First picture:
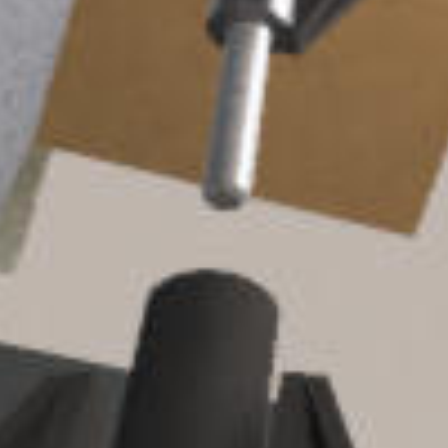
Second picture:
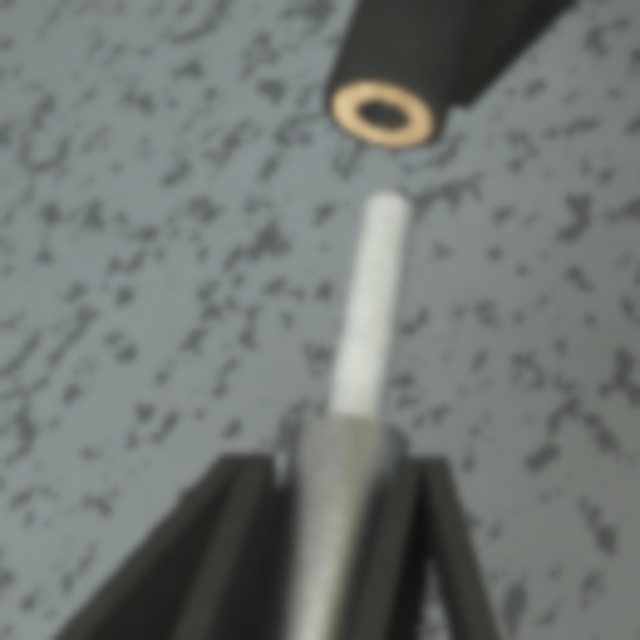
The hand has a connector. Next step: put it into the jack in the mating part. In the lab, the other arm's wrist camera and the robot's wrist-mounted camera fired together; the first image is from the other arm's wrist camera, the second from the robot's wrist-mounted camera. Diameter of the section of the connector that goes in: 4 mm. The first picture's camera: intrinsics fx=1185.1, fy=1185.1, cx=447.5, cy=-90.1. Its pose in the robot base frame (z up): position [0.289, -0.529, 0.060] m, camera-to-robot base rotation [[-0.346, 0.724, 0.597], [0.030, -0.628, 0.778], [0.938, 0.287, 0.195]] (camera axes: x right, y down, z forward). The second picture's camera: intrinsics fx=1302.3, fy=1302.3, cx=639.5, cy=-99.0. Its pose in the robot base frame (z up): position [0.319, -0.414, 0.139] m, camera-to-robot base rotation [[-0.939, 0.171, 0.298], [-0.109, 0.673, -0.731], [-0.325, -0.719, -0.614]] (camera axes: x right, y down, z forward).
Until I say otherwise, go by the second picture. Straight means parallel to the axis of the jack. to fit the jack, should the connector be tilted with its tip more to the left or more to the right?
right

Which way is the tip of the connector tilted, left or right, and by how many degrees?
Left, 6 degrees
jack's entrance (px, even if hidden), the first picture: (213, 305)
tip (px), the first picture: (224, 202)
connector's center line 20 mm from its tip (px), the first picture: (251, 14)
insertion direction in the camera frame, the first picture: [0.00, 0.62, -0.79]
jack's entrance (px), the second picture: (383, 115)
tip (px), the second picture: (391, 202)
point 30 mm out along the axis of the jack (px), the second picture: (260, 495)
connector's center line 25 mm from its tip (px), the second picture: (332, 551)
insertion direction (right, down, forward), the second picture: [0.12, -0.69, 0.71]
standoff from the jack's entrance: 0.78 cm
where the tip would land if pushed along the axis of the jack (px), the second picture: (416, 118)
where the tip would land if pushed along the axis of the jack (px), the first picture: (209, 285)
